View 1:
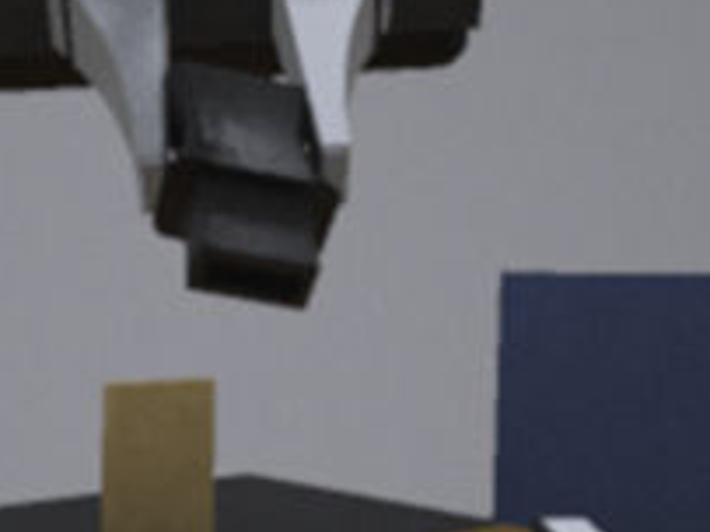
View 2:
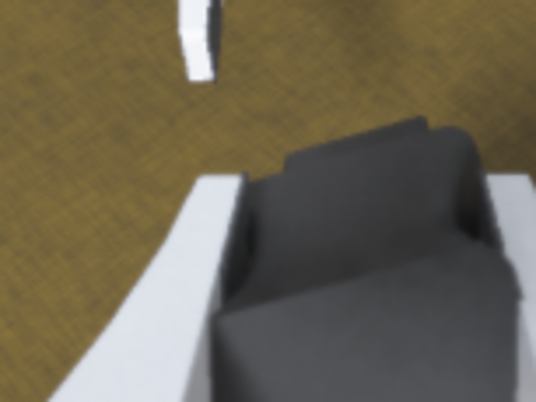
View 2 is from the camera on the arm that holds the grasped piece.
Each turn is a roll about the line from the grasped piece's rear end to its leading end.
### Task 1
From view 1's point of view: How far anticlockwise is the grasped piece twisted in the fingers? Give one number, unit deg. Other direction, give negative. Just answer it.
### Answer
-16
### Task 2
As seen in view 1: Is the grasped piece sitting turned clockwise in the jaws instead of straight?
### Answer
yes
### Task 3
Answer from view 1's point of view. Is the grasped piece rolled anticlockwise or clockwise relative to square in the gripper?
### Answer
clockwise
